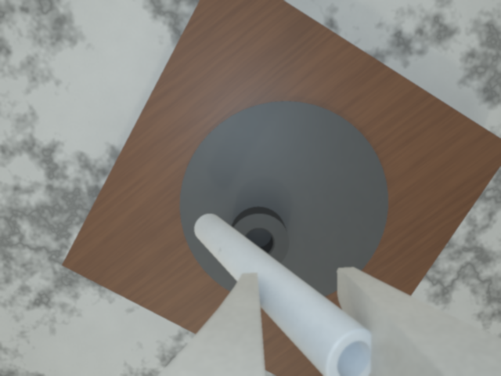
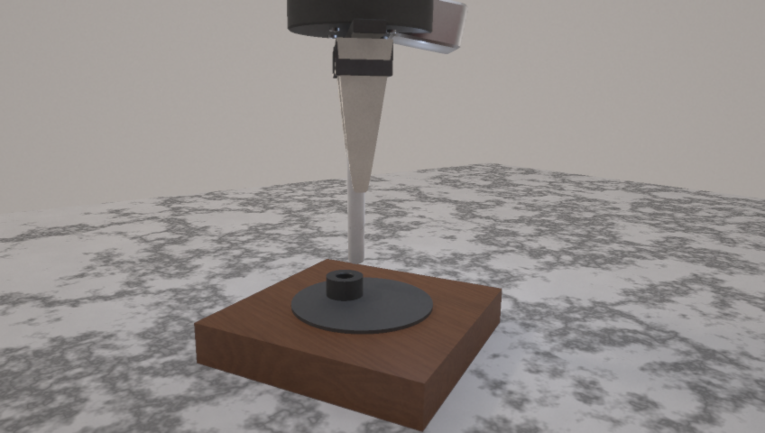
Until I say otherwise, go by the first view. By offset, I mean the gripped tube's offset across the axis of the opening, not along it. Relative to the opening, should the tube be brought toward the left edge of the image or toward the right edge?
It should be brought toward the right edge.
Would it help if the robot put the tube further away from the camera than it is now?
Yes
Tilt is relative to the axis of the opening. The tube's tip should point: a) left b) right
b
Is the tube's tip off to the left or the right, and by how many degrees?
The left, 23°
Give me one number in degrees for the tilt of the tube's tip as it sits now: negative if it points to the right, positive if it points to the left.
+23°
